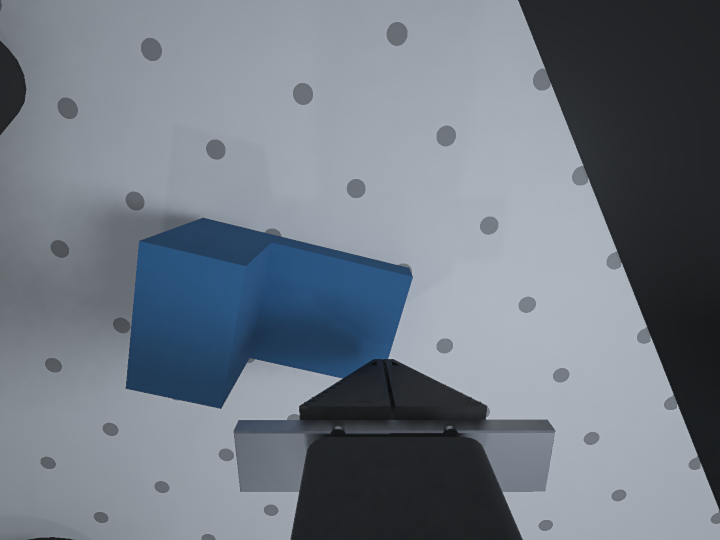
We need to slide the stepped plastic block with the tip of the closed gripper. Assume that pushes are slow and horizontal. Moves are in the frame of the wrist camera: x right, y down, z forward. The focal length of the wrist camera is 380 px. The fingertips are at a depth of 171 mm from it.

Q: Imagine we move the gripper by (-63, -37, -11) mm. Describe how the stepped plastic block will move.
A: It slides, and turns counterclockwise by about 15° (seen from above).

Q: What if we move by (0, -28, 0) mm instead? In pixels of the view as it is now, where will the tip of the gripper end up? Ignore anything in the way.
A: (383, 308)

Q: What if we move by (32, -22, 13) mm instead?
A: (447, 316)

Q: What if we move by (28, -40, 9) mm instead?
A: (441, 280)

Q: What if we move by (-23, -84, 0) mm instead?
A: (332, 183)
